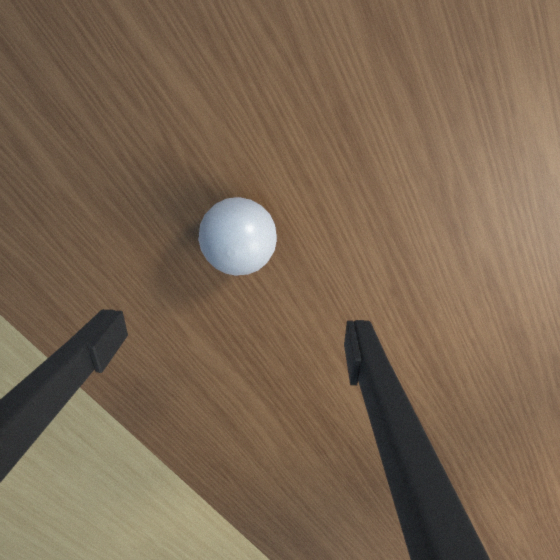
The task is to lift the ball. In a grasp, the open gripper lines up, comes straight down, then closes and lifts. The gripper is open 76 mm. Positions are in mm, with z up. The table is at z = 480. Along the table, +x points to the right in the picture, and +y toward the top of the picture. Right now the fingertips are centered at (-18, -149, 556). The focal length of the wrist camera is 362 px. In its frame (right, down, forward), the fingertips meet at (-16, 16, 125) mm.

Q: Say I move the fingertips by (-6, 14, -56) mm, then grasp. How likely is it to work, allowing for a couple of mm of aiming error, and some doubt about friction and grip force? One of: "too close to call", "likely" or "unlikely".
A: likely

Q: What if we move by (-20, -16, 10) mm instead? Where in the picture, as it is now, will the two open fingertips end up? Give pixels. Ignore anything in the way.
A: (67, 374) and (284, 385)

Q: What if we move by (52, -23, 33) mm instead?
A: (265, 460) and (533, 476)

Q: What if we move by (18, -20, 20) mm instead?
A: (166, 411) and (404, 424)

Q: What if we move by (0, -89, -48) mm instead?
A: (192, 399) and (323, 406)

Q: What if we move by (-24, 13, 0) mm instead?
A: (49, 289) and (275, 298)
